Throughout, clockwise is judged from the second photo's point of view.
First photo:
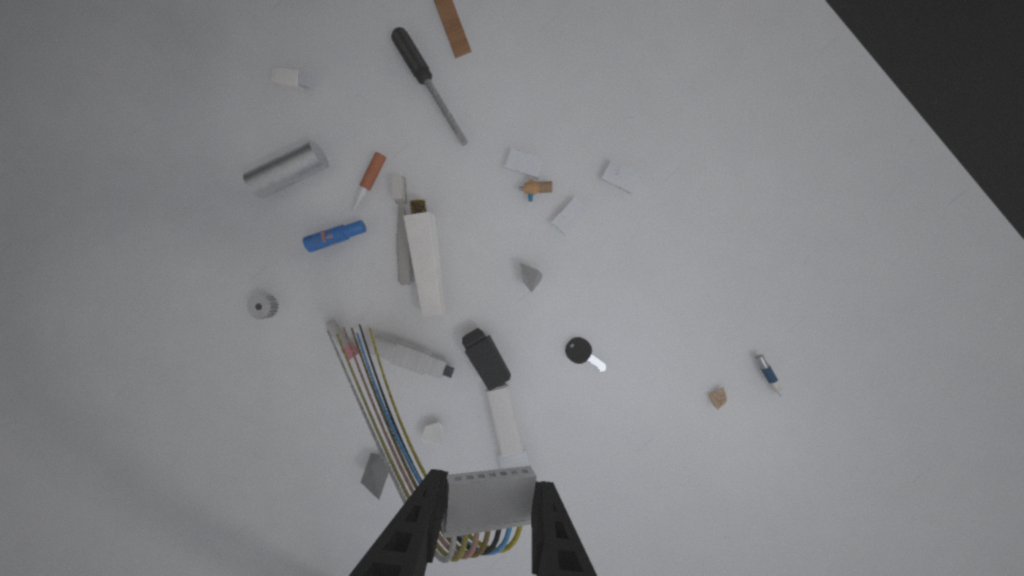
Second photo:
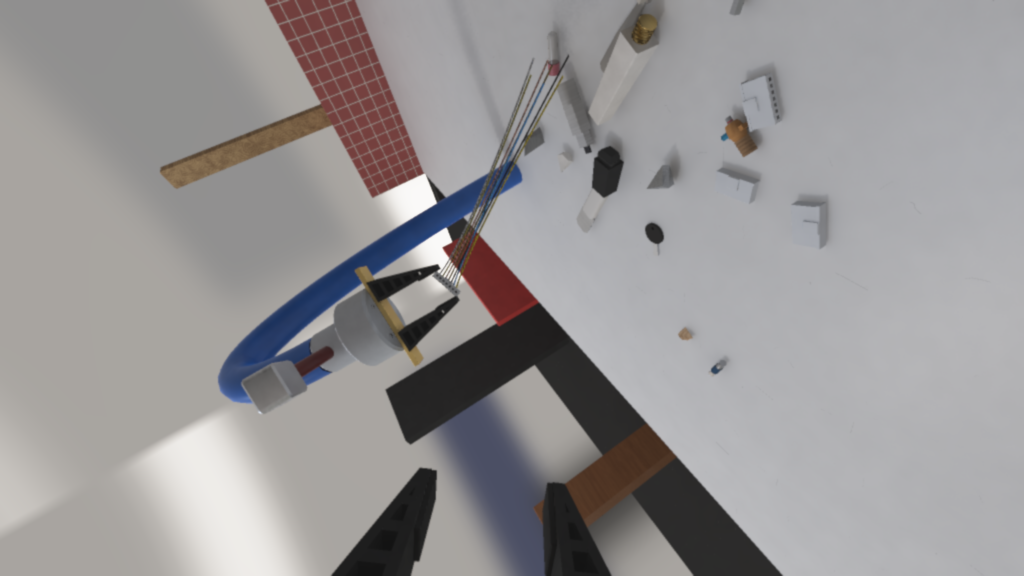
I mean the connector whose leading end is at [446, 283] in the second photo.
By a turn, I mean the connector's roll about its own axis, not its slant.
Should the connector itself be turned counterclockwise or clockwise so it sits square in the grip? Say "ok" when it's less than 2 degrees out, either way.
clockwise
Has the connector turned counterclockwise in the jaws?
yes
